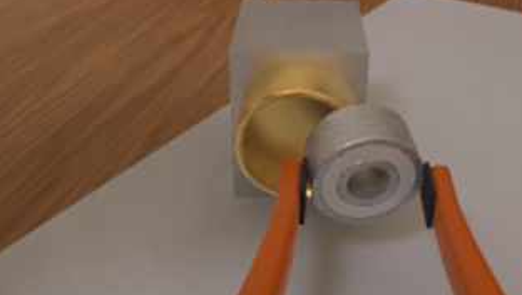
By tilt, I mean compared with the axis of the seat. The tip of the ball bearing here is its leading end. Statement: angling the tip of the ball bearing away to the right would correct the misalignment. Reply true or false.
true

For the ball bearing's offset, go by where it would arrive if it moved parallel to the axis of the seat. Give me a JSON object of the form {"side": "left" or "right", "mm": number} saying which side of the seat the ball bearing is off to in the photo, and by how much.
{"side": "right", "mm": 15.1}

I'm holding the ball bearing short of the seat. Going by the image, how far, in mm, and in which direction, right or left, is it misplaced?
15.1 mm, right

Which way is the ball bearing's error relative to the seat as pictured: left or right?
Right

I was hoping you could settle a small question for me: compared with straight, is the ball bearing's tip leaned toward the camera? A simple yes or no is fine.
Yes

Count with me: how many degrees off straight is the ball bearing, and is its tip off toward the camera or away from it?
9 degrees, toward the camera.
